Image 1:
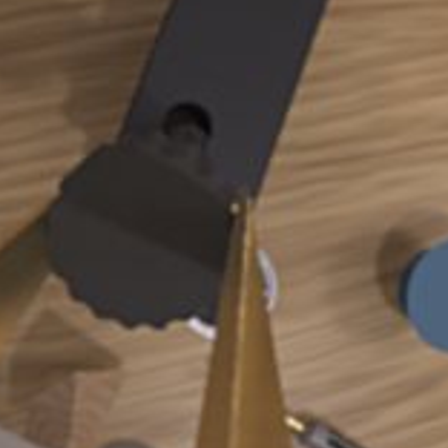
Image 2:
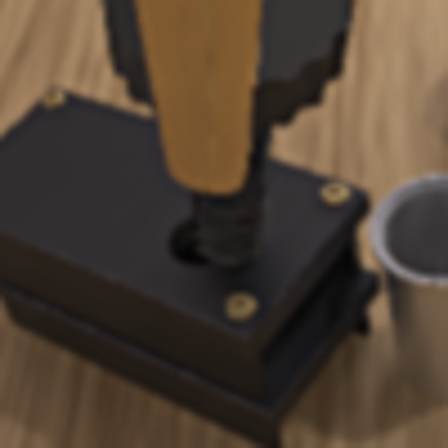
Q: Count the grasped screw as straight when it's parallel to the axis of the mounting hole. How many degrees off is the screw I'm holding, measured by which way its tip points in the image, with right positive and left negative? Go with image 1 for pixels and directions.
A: 15°

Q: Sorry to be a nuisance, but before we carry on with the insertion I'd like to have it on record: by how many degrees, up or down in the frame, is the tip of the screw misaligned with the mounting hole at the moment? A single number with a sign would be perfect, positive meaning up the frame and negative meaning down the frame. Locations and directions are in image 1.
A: +15°

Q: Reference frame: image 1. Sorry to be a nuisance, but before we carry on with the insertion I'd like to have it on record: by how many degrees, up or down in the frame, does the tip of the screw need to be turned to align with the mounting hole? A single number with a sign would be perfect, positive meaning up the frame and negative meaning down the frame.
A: -15°

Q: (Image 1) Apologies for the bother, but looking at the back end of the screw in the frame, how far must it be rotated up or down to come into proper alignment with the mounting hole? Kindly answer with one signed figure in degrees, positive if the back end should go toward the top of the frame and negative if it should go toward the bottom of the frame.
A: +15°

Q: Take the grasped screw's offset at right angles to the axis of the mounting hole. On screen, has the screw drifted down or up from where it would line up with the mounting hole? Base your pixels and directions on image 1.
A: Down

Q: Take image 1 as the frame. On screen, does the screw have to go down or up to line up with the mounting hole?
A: Up

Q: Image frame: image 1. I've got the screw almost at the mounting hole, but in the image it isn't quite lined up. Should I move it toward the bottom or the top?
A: top
